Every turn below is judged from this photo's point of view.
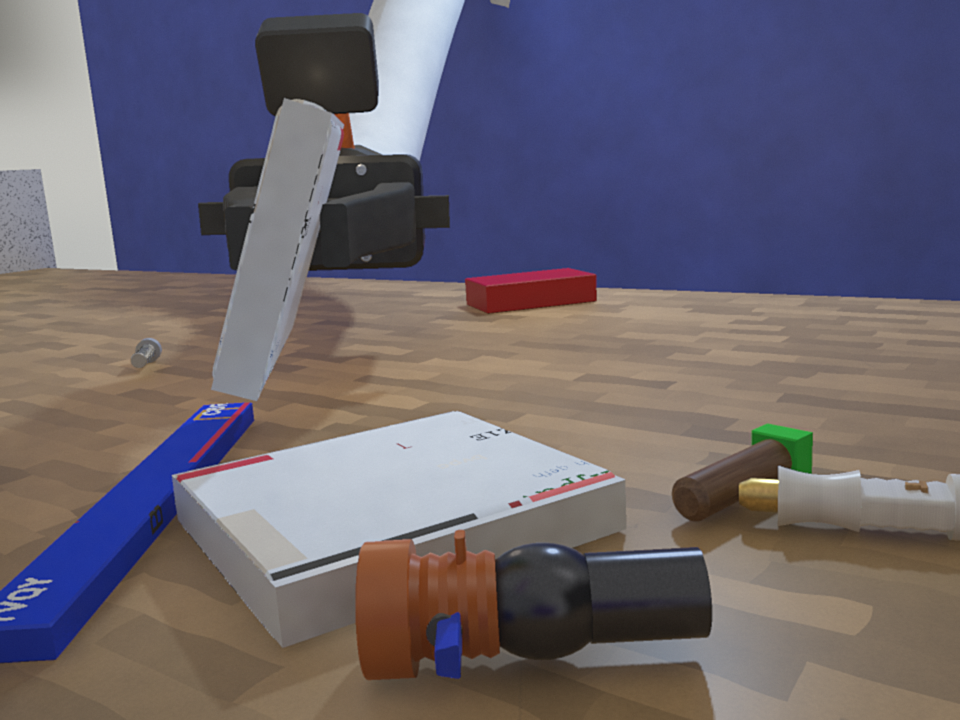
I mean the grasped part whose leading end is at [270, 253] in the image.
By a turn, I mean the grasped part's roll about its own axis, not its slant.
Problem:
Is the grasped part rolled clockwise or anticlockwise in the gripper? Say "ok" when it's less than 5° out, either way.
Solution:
Clockwise
